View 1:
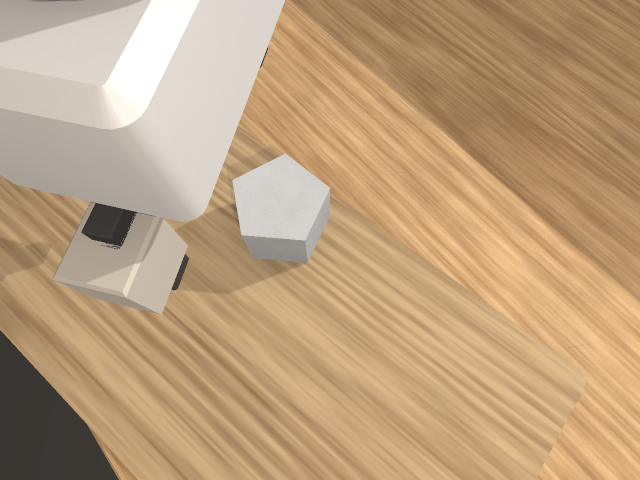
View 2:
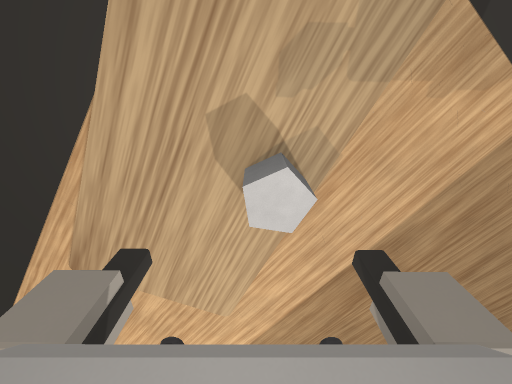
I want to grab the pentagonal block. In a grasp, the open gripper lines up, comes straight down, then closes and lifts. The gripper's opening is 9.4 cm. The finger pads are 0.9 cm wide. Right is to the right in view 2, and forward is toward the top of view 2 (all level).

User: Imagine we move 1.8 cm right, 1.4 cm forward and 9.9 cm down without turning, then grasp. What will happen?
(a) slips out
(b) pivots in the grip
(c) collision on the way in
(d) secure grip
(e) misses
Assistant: a

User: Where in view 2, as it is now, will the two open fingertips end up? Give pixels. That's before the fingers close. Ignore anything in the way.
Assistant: (219, 162) and (327, 163)

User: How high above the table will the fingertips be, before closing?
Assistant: 1.9 cm

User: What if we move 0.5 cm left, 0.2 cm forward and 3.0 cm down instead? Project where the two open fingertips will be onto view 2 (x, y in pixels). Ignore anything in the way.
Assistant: (164, 217) and (322, 219)

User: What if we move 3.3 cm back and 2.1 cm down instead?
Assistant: (178, 272) and (328, 273)
